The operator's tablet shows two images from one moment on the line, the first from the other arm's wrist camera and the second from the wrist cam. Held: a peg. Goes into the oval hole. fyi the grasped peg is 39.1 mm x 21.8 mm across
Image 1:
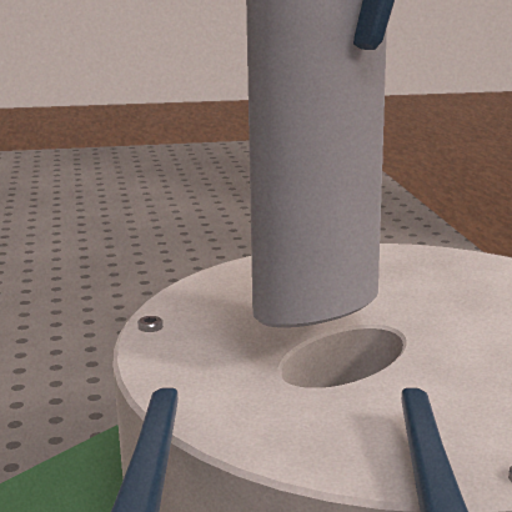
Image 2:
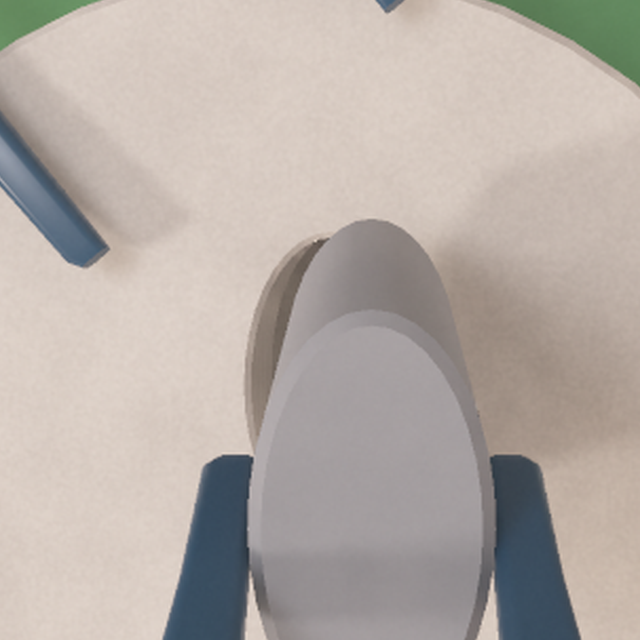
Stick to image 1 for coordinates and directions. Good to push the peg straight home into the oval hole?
No. Tilt the peg's back end 5° toward the camera, pivoting on its leading end. Shift the peg 6.8 mm right and 0.8 mm toward the camera. Then guide it straight in.
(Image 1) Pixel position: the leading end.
[317, 306]
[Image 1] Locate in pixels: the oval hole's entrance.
[344, 353]
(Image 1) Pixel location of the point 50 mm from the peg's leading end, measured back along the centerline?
[319, 86]
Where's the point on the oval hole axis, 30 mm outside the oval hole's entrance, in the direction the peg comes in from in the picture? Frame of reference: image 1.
[349, 235]
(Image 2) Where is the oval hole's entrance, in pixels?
[333, 387]
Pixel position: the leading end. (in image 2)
[371, 373]
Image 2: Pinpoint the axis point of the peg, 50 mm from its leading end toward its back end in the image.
[371, 466]
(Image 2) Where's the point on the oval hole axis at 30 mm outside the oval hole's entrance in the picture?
[309, 420]
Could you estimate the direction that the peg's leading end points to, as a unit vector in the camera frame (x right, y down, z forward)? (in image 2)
[0.00, -0.20, 0.98]
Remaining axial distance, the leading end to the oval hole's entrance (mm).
11.9 mm
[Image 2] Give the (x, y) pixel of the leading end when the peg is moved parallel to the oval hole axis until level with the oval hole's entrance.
[378, 362]
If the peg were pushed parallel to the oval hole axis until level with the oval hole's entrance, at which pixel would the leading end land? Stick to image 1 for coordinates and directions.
[316, 351]
